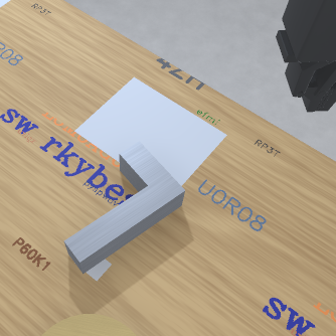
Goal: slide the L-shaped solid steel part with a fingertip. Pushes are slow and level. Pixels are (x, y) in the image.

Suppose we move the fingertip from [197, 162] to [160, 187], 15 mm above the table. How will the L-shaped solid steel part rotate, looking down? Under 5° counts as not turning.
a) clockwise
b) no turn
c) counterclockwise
b
